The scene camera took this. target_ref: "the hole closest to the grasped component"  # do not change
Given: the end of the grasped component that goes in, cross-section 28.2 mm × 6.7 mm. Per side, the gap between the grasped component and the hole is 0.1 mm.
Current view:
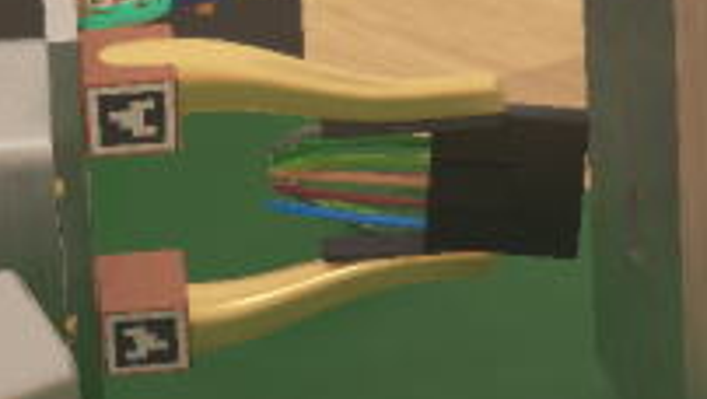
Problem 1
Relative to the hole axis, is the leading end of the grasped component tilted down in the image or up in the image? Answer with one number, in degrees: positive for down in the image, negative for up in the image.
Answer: 9.0
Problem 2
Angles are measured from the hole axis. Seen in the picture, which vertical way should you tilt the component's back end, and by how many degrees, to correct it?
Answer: Down, 9.0°
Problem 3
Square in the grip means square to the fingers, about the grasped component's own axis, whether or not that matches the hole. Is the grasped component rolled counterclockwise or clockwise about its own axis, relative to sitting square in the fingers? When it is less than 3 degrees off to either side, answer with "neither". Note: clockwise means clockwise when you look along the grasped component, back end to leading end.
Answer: Counterclockwise
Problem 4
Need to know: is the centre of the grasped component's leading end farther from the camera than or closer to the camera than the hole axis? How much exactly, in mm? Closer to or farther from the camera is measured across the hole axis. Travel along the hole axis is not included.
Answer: Unclear from this view: somewhere between 2.0 mm farther and 15.0 mm farther. I'd look again from closer, or from another side.
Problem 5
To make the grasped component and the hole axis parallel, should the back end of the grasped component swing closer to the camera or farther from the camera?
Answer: Closer
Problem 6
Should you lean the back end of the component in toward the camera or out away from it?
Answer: toward
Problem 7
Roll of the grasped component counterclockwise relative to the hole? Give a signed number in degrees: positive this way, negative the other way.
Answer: -5.3
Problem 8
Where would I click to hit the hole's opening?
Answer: (631, 185)
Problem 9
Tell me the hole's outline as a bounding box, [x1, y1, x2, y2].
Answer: [624, 106, 638, 265]
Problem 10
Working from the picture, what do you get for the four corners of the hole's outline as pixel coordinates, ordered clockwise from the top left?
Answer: (624, 106), (633, 117), (638, 265), (629, 252)
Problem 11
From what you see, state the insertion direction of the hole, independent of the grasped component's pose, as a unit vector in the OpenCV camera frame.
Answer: [1.00, -0.08, 0.04]
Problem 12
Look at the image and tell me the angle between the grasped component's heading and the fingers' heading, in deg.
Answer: 10.4 degrees
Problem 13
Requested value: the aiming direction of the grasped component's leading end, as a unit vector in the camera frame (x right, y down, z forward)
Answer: [0.99, 0.06, -0.09]
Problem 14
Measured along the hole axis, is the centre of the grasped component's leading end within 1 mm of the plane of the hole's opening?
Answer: No
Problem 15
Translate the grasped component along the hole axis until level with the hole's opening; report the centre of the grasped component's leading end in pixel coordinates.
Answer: (626, 180)
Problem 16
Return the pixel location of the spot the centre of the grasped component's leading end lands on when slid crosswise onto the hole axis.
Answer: (587, 189)
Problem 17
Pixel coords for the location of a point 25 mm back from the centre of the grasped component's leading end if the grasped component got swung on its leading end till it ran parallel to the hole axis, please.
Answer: (449, 195)
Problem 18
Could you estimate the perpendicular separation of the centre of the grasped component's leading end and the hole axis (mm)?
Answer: 4.3 mm
